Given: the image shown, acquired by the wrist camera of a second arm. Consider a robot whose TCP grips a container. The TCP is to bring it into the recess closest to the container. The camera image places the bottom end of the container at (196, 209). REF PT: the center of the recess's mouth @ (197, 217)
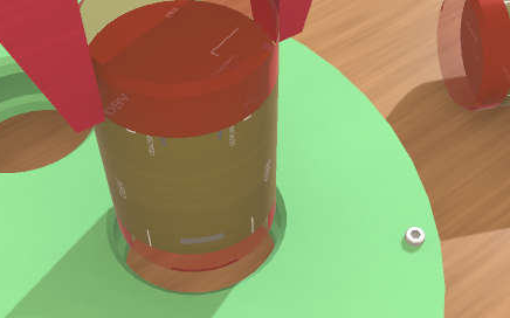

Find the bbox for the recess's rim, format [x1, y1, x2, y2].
[113, 153, 280, 289]
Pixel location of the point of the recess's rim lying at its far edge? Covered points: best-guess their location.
(189, 154)
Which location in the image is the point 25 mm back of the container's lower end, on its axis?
(191, 156)
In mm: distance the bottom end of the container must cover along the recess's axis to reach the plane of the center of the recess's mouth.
2.5 mm
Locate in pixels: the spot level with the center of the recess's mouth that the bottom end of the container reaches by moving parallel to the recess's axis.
(197, 213)
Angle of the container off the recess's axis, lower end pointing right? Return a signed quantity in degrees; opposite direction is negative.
0
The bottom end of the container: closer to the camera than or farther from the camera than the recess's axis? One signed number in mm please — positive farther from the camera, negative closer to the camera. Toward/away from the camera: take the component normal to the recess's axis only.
+1.4
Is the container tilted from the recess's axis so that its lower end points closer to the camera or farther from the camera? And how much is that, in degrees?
0 degrees
